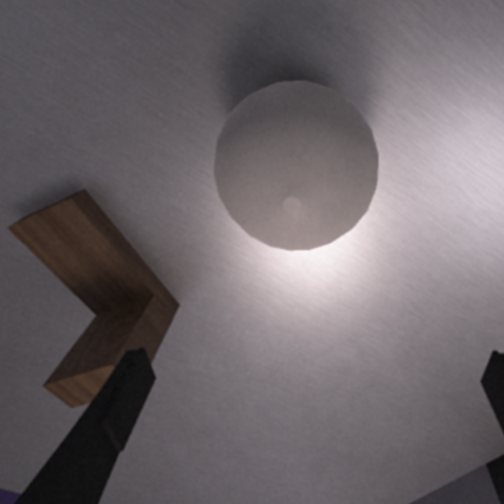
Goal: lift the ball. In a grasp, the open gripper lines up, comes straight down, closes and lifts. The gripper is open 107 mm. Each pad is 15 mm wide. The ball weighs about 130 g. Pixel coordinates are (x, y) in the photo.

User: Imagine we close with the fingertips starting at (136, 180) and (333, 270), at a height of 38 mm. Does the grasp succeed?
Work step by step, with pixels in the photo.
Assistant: Way in: clear.
The fingers overlap it by 16 mm from their tips.
They only catch its edge, so the first finger pushes it aside.
Answer: No.
